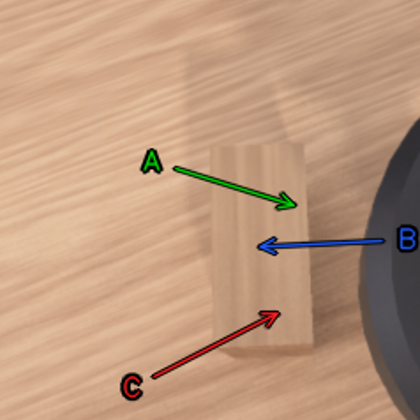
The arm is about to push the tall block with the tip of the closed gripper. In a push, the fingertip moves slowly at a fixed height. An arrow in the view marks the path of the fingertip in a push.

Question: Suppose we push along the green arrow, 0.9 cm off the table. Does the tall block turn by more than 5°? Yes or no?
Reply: Yes
